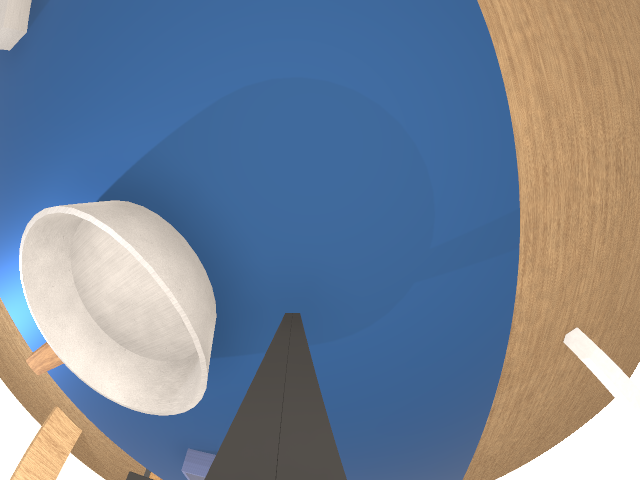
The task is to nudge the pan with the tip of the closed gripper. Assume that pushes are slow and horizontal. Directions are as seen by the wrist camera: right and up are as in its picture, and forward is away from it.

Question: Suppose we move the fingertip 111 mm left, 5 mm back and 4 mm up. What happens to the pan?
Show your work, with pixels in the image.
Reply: The push goes from (293, 318) to (140, 304).
In the image, it goes mostly left.
The center of mass is at (115, 307). Projected to the push's height, it's at (120, 302).
The push's line passes through the center of mass.
Pushing left, through the center of mass, slides it with almost no turn.
Answer: It slides along with almost no turn.

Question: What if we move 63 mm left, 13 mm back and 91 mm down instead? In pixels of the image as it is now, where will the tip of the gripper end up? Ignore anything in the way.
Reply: (210, 432)
